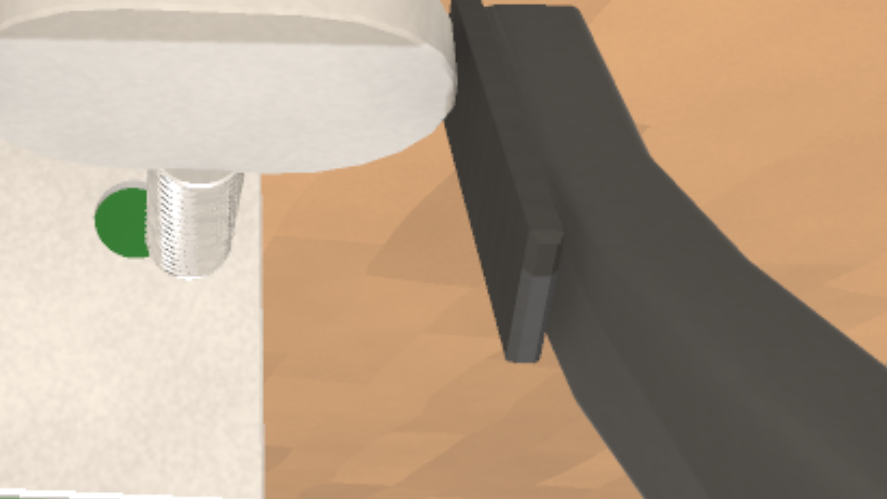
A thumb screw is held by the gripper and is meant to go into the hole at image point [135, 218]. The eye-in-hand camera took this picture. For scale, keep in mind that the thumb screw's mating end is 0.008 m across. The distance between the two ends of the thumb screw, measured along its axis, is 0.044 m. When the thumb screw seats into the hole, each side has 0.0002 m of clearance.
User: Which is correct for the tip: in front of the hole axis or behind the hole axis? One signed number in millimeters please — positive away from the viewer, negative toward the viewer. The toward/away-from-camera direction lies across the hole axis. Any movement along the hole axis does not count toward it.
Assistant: -6.2
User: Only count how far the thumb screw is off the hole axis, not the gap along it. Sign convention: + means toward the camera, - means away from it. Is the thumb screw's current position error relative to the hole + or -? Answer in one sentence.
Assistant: The error is +.
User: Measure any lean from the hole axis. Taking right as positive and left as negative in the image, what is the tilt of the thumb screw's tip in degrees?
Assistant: 5°
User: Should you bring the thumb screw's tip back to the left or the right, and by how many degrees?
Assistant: The left, 5°
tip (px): [189, 239]
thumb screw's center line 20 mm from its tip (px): [198, 145]
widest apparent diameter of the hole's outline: 82 px
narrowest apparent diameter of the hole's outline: 77 px
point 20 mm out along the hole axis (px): [154, 136]
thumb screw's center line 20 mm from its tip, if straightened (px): [220, 147]
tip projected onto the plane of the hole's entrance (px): [171, 290]
